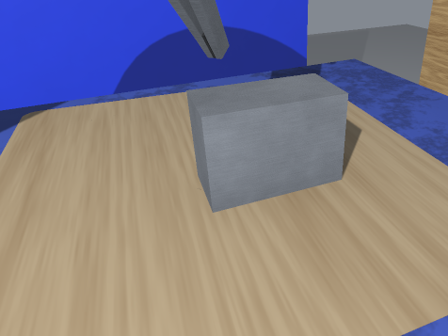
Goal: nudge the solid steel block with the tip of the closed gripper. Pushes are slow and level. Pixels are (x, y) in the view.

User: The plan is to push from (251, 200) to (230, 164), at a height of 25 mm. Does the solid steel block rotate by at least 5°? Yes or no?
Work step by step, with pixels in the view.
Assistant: In the view, it goes mostly up.
The center of mass is at (267, 137). Projected to the push's height, it's at (268, 154).
The push's line passes left of the center of mass.
Pushing up, left of the center of mass, turns it clockwise.
Answer: Yes
